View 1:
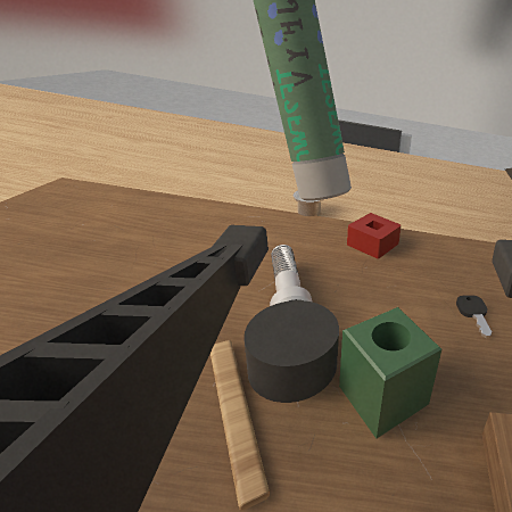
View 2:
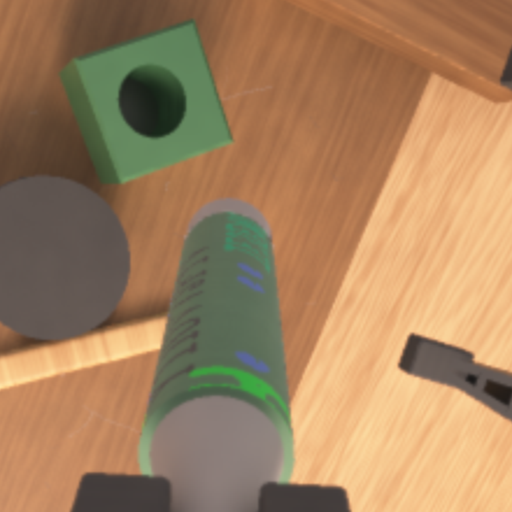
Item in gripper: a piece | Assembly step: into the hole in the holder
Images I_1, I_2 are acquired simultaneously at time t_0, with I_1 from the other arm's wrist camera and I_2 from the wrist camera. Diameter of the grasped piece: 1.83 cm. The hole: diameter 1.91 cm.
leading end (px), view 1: (326, 194)
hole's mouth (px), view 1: (391, 335)
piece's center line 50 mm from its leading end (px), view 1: (293, 42)
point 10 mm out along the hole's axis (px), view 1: (393, 320)
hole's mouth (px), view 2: (152, 101)
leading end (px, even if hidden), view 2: (229, 241)
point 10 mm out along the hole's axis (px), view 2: (159, 98)
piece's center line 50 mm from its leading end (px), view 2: (224, 318)
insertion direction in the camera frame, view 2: [-0.32, -0.28, 0.91]
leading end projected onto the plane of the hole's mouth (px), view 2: (158, 225)
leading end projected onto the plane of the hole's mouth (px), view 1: (322, 348)
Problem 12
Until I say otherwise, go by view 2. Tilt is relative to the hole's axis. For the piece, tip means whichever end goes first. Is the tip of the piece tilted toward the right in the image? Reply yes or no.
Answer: yes
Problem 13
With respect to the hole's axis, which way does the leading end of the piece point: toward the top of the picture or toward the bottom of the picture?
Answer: up
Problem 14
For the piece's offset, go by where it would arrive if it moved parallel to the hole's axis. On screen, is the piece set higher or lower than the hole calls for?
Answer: lower
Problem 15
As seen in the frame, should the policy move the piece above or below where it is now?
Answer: Above
